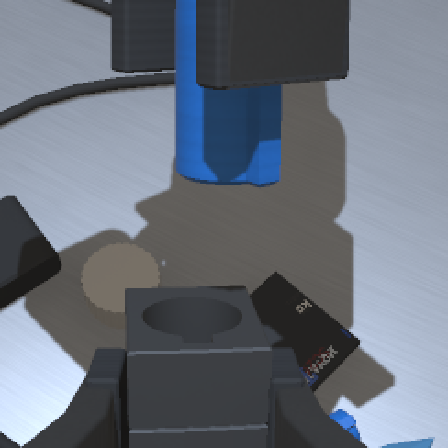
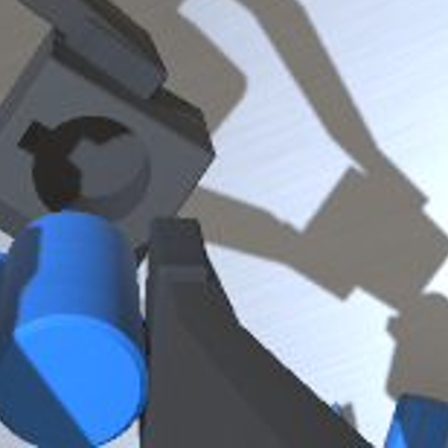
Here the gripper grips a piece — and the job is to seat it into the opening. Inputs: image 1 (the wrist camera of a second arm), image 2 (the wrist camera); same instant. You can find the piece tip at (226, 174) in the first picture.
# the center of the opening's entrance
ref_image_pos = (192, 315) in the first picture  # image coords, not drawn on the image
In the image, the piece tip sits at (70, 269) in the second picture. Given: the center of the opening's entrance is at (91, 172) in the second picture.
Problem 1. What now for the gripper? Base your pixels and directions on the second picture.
Roll the piece 29 degrees clockwise, as seen from its back end. Shift the piece 0.25 cm to the right and 0.44 cm nearer to the camera. Then guide it straight in.
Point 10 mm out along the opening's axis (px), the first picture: (192, 257)
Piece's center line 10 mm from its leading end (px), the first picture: (227, 109)
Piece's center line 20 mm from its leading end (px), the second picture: (68, 342)
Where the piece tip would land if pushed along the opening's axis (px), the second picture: (72, 202)
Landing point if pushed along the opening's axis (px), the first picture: (223, 314)
